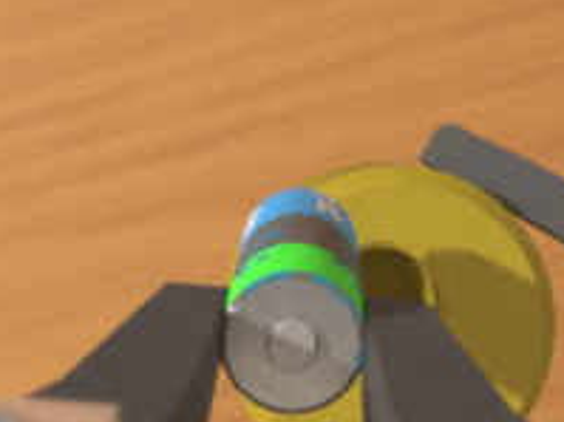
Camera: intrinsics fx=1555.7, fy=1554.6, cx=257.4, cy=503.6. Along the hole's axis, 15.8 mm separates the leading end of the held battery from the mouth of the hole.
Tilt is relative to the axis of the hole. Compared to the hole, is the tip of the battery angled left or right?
Right.
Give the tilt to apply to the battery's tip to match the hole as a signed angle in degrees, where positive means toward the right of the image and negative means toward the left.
-8°
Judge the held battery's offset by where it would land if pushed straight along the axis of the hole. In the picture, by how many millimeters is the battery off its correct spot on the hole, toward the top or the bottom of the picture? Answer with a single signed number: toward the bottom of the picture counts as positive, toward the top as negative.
-10.0 mm
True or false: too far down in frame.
False
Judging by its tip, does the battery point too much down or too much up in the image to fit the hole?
up
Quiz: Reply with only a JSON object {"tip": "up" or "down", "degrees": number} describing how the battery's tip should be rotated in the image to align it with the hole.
{"tip": "down", "degrees": 7}
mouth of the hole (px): (382, 308)
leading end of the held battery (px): (300, 244)
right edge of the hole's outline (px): (441, 308)
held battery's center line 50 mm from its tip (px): (292, 344)
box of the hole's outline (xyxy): [322, 248, 441, 368]
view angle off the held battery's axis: 11°
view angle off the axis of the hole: 12°
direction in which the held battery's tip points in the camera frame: [0.04, -0.35, 0.94]
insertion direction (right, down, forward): [-0.10, -0.24, 0.97]
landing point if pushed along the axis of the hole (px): (285, 236)
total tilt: 10°
